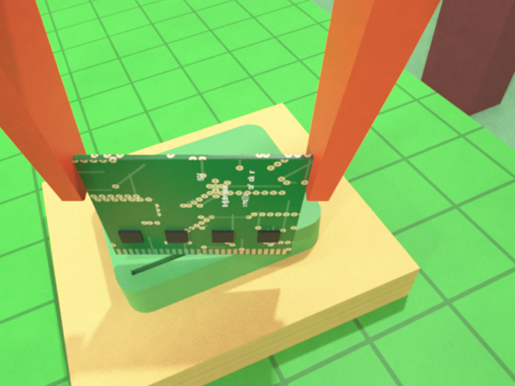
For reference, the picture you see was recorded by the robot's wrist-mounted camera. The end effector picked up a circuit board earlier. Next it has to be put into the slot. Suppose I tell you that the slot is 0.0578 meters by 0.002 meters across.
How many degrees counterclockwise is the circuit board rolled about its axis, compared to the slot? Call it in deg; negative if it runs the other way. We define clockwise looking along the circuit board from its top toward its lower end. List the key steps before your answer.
Across its lower end, its midline runs from [119, 252] to [286, 252]
Matched to the slot, that would run from [121, 282] to [278, 225]
So it's rolled about 22° clockwise
Final answer: -22
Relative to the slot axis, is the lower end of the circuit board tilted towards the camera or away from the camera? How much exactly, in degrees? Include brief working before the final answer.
If it were straight, the circuit board would be seen about 35° from end-on
It's seen about 27° from end-on
Its top leans 35 - 27 = 8° towards the camera, so its lower end points away from the camera
Final answer: away, 8 degrees
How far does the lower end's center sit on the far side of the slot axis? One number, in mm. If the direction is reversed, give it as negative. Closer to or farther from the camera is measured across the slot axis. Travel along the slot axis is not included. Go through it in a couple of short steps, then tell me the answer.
Lower end at [203, 252], slot at [212, 242]
Gap along the axis ≈ 2.9 mm
Pushed straight in, it lands at [204, 257]
Its miss has a component of 13.1 px towards the camera
Scale that way ≈ 2.4 px/mm
Offset = 13.1 / 2.4 = 5.5 mm
Final answer: -5.5
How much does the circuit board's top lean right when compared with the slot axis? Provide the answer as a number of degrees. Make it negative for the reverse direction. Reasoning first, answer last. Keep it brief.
Lower end at [203, 252]
30 mm back along its center line: [197, 202]
If it were straight, that would be at [188, 192]
The difference has a component of 7.2 px right
At about 3.61 px/mm, that's 7.2 / 3.61 = 2.0 mm
Its top leans asin(2.0 / 30) = 4° that way, so its lower end points left
Final answer: 4
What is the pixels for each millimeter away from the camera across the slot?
2.3
